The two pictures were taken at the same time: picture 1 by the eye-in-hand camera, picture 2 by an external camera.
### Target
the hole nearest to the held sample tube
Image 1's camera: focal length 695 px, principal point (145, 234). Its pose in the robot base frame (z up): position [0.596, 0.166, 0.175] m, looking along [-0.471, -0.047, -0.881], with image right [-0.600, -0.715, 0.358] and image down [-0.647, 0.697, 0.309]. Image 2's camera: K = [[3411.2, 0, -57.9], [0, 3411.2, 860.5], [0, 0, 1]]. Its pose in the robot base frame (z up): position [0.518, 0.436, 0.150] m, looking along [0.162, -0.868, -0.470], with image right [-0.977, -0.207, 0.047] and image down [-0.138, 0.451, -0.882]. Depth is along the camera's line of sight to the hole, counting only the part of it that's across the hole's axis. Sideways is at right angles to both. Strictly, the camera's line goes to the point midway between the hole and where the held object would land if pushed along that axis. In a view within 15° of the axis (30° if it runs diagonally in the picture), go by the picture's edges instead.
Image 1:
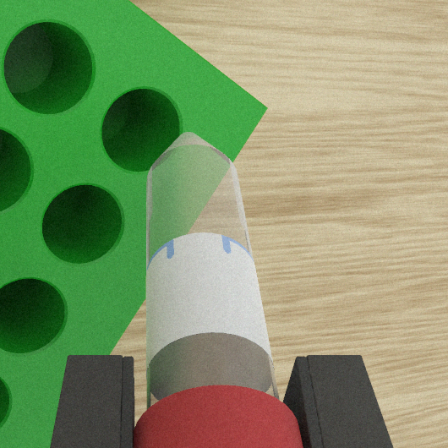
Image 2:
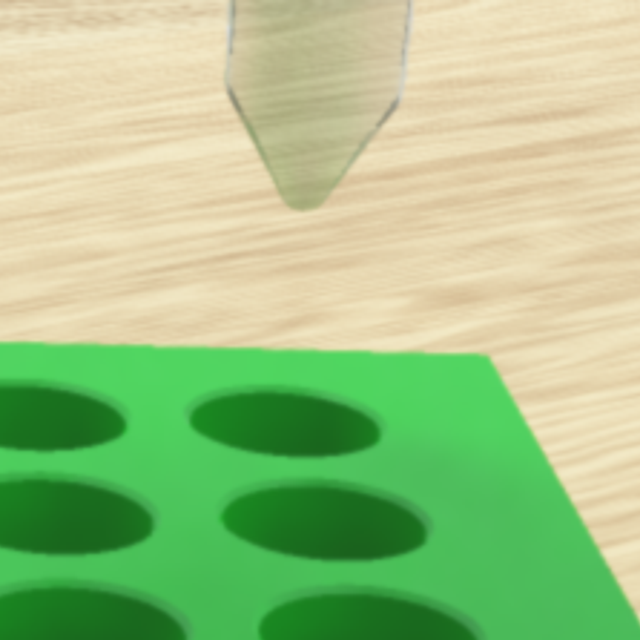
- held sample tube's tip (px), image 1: (188, 140)
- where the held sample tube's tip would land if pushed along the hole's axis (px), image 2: (282, 411)
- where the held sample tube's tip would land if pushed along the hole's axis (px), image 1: (148, 122)
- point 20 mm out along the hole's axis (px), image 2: (307, 204)
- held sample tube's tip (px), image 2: (303, 196)
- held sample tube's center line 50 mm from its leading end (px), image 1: (207, 349)

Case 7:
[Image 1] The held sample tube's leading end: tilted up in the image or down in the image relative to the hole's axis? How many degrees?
up, 27°

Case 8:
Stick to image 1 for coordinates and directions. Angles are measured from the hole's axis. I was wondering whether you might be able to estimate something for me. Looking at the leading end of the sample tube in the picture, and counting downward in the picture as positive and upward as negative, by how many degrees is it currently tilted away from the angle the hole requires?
-27°
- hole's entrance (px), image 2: (285, 420)
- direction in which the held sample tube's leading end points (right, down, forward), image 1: [0.00, -0.63, 0.78]
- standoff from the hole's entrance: 20.1 mm
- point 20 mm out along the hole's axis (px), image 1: (181, 151)

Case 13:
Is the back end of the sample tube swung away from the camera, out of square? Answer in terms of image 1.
No

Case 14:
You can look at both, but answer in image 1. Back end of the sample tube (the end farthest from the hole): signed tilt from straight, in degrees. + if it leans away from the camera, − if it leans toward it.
-10°
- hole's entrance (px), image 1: (142, 131)

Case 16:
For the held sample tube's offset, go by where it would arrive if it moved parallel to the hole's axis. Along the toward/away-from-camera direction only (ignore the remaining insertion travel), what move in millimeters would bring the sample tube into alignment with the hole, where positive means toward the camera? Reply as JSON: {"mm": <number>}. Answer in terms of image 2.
{"mm": 2.1}

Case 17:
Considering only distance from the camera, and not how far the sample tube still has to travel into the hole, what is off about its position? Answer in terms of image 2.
It is too far from the camera

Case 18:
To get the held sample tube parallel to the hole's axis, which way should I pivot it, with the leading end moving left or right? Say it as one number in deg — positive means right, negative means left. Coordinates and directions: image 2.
0
